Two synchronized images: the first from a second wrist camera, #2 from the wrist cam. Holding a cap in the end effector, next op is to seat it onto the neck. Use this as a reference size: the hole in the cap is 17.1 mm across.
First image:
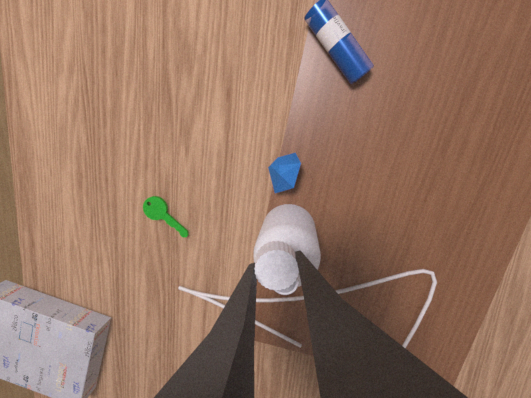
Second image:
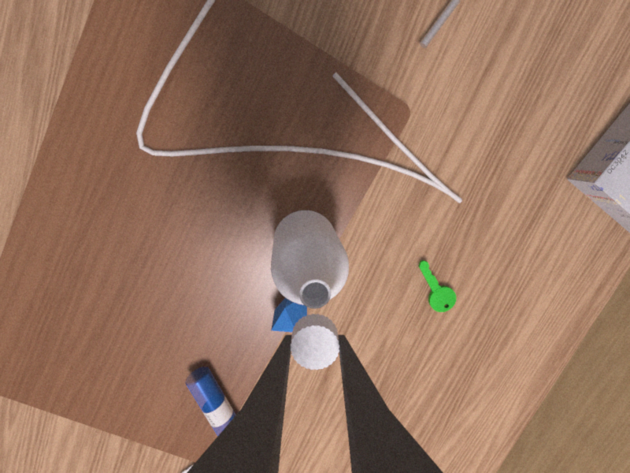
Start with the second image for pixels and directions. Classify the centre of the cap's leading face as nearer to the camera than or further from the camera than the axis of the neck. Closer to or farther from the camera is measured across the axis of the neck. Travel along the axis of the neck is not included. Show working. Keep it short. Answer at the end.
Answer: The second image: leading end at (314,334), neck at (315,294)
The first image: leading end at (276,259), neck at (284,282)
Let g be the gap along the axis, d the offset away from the second image's camera, and s the offset to the right in the second image
s ≈ -3.6 mm
In the second image it looks 19.4 mm out along the axis: 0.43 g + 0.9 d + 0.02 s = 19.4
In the first image it looks -11.6 mm out along the axis: 0.48 g - 0.77 d + 0.42 s = -11.6
Solving: g = 7.8 mm, d = 17.9 mm
Final answer: further
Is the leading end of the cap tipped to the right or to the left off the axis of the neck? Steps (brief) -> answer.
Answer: Leading end at (314,334)
10 mm back along its center line: (314,345)
If it were straight, that would be at (316,346)
The difference has a component of 1.6 px to the left
At about 2.13 px/mm, that's 1.6 / 2.13 = 0.8 mm
Its tail end leans asin(0.8 / 10) = 5° that way, so its leading end points to the right
Final answer: right
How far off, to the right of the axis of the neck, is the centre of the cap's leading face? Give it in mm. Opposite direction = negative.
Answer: -3.6
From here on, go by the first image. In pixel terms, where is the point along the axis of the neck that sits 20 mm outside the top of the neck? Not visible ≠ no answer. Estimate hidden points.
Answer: (282,301)
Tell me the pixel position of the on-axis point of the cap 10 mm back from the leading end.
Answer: (276,268)
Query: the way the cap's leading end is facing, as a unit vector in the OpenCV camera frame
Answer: [0.01, -0.24, 0.97]
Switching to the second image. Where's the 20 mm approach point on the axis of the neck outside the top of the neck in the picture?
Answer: (318,313)
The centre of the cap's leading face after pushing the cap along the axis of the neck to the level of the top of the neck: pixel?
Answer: (313,326)
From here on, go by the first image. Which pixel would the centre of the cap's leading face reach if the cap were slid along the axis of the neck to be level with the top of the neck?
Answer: (277,254)
